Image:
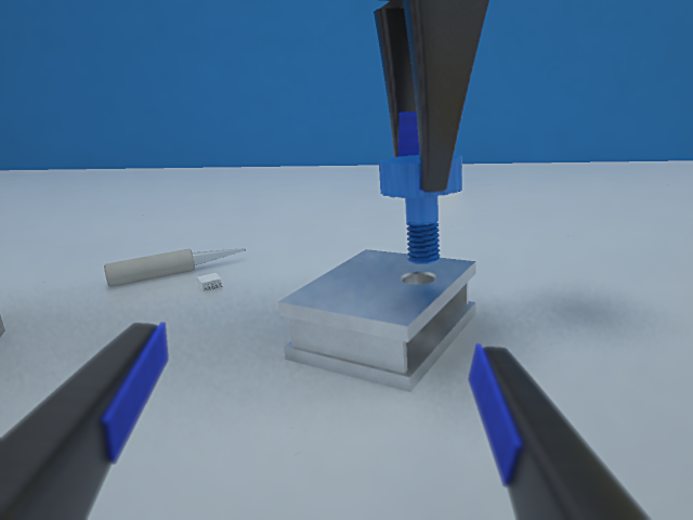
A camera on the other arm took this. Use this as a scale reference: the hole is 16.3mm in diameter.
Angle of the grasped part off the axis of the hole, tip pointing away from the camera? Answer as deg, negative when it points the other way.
-2
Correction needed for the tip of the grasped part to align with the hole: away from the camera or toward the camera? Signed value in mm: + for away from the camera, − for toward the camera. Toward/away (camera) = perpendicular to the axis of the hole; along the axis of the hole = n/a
4.5
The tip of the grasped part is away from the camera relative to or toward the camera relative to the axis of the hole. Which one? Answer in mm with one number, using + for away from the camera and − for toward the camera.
-4.5
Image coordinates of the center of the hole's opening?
[418, 277]
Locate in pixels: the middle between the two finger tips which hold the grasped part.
[418, 182]
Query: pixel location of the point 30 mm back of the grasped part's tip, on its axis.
[421, 199]
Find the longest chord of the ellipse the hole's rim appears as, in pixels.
32 px
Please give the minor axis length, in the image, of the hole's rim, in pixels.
12 px
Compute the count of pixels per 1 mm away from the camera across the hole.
0.7
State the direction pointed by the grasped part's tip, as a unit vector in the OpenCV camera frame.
[0.08, 0.96, 0.28]
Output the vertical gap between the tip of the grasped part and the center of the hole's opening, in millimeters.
11.0 mm
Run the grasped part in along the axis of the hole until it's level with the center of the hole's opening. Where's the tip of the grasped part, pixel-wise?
[424, 280]
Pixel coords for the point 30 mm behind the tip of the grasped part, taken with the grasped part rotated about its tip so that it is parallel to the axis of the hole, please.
[421, 200]
